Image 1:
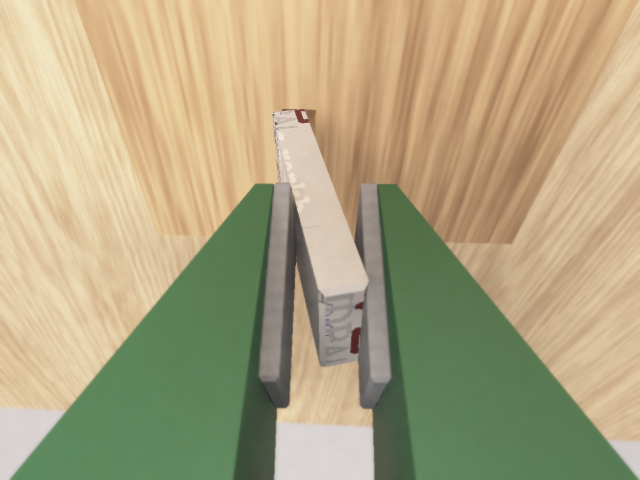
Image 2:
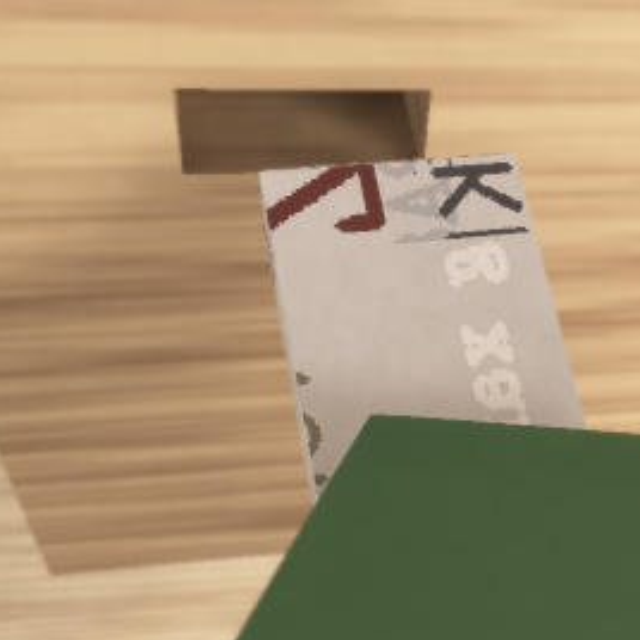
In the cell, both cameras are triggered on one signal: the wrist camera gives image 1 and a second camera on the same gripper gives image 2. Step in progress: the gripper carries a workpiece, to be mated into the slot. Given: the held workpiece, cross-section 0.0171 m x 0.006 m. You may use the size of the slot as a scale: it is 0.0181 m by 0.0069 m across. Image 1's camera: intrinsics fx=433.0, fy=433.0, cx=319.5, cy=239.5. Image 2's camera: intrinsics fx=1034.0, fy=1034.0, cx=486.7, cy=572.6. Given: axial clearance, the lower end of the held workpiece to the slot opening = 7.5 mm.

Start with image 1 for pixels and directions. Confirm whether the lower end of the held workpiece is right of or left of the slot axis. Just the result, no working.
left
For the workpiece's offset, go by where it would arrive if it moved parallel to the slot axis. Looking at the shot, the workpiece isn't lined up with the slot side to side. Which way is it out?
Left
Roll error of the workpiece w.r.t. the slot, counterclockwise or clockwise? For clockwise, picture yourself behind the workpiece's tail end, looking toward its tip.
counterclockwise
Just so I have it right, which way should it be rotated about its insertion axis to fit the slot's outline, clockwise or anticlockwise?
Clockwise
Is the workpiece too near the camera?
Yes
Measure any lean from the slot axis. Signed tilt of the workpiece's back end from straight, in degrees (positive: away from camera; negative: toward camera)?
-4°
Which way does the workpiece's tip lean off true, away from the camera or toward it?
Away
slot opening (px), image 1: (299,146)
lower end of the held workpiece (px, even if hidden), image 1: (290,148)
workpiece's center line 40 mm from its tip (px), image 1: (336,308)
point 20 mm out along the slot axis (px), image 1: (294,208)
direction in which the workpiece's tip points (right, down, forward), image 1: [-0.20, -0.68, 0.70]
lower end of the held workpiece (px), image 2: (385,184)
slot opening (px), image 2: (305,132)
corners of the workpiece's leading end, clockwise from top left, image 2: (268,169), (500,153), (490,197), (272,215)
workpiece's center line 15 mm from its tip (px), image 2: (427,375)
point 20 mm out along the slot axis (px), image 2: (340,334)
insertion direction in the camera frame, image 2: [-0.20, -0.85, 0.49]
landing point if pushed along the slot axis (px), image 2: (370,115)
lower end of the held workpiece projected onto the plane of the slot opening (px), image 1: (292,127)
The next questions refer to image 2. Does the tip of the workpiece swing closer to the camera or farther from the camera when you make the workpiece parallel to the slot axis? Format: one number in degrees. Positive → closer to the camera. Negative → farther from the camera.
-13
